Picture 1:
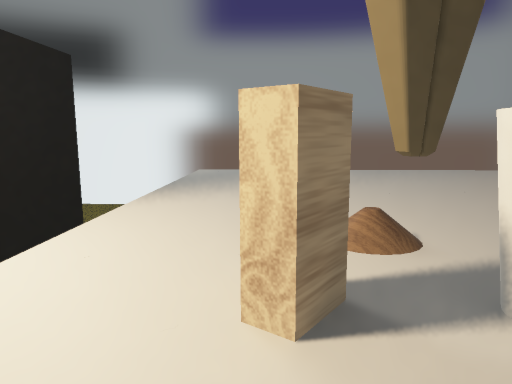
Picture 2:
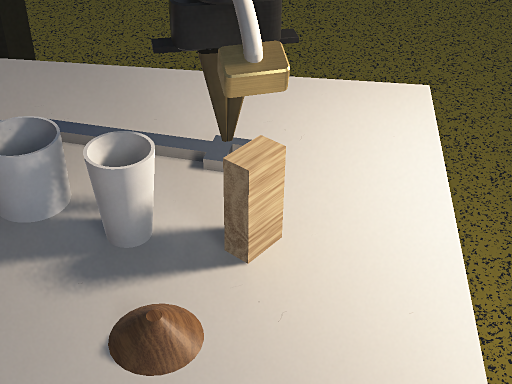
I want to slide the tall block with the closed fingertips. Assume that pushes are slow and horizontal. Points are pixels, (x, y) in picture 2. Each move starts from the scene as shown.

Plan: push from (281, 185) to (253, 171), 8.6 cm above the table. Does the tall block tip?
Yes.

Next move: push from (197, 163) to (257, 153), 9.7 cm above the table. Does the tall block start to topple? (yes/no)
yes
